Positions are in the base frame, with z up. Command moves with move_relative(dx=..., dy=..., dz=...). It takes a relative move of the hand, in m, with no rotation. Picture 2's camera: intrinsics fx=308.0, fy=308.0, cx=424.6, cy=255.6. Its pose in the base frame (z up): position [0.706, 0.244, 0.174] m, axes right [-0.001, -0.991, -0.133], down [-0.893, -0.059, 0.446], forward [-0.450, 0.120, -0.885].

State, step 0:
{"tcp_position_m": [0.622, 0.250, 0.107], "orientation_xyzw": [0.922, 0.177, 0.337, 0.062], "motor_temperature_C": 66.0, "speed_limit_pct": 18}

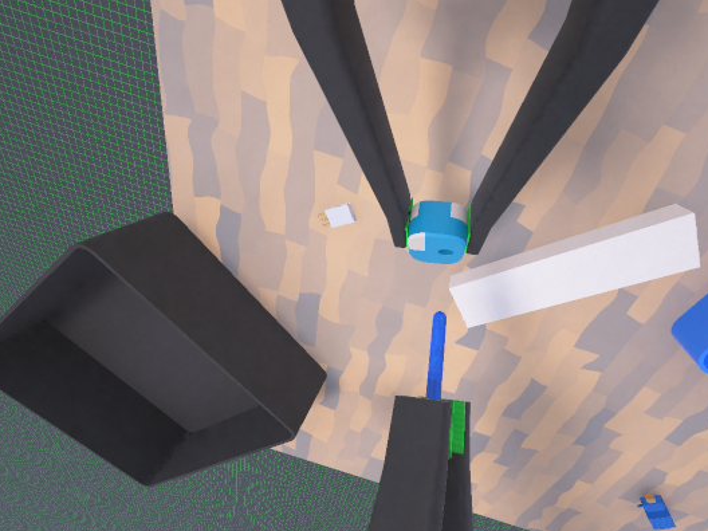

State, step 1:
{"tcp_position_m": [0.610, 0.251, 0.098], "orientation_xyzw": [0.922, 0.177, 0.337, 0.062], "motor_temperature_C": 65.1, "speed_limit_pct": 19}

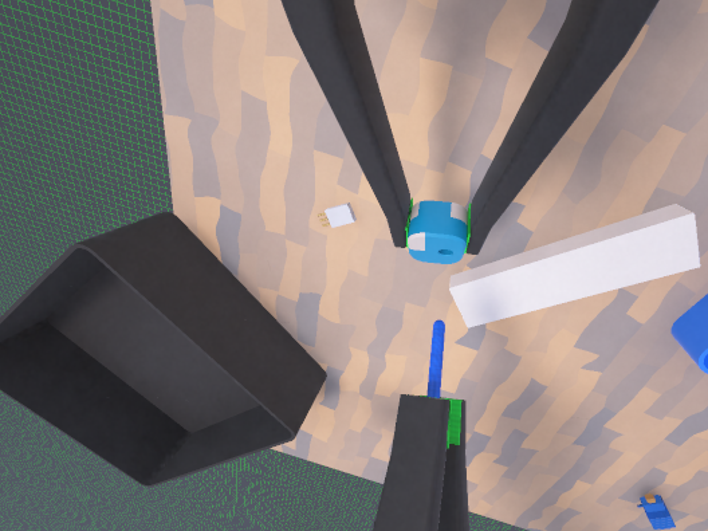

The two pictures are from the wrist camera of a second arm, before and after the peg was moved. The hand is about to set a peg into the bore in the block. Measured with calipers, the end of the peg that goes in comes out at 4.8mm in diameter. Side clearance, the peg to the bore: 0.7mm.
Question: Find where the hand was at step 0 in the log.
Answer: [0.622, 0.250, 0.107]
